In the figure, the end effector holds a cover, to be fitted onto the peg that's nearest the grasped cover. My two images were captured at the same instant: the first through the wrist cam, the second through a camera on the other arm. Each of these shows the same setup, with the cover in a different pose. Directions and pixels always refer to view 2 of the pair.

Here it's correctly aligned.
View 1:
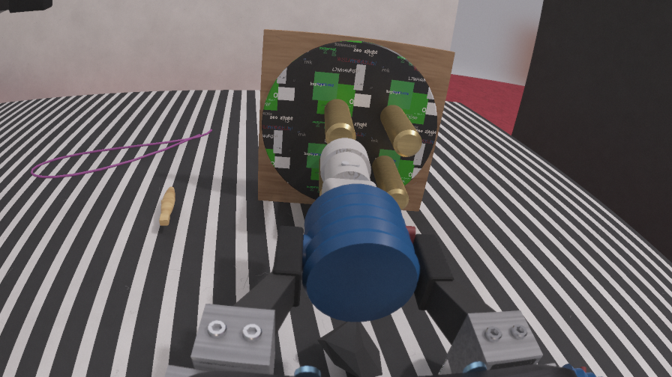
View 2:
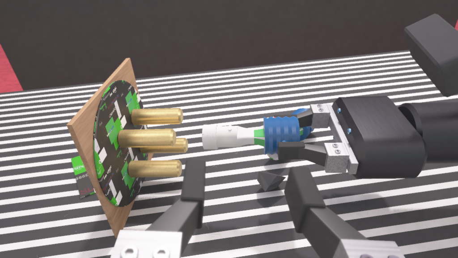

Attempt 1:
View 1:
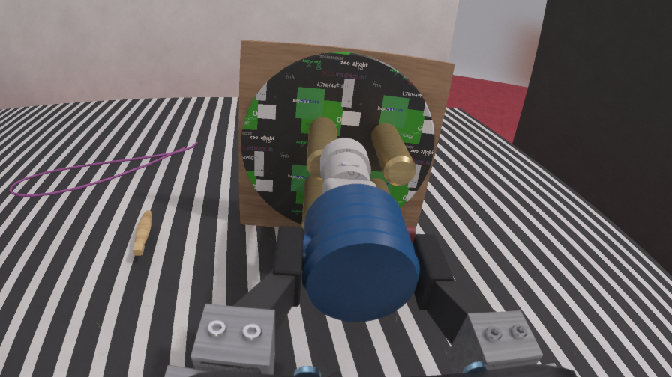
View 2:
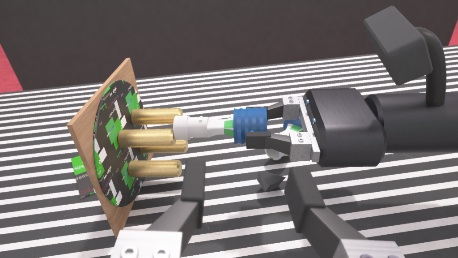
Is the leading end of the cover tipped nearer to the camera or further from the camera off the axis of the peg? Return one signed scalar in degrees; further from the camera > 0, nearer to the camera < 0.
0
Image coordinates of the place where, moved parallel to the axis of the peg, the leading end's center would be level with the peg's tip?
[175, 127]
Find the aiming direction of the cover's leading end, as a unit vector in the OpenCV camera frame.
[-1.00, 0.02, 0.07]

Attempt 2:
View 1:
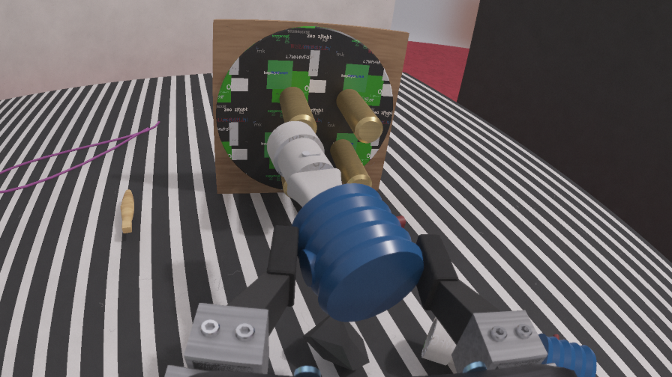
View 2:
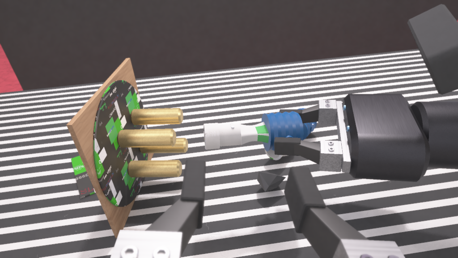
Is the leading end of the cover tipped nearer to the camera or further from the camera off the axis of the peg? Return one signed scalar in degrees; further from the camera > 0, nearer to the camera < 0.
-11
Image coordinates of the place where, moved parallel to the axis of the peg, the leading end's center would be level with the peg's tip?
[171, 137]
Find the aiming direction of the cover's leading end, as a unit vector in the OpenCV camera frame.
[-0.99, 0.07, -0.12]
